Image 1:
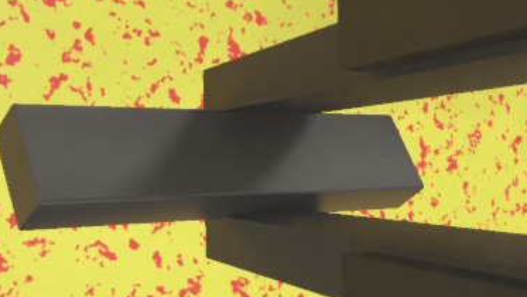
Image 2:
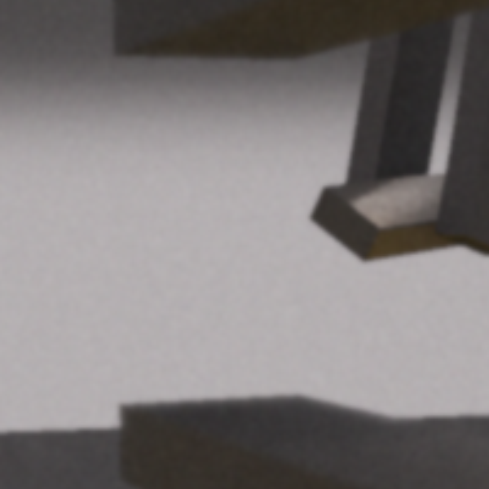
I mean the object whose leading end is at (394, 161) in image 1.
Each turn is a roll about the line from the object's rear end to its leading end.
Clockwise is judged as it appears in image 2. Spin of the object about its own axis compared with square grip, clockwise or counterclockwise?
Clockwise
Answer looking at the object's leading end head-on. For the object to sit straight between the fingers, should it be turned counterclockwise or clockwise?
Counterclockwise
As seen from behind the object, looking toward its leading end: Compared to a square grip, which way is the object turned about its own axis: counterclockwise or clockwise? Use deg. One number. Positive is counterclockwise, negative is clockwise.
+31
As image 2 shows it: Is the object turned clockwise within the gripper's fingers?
Yes
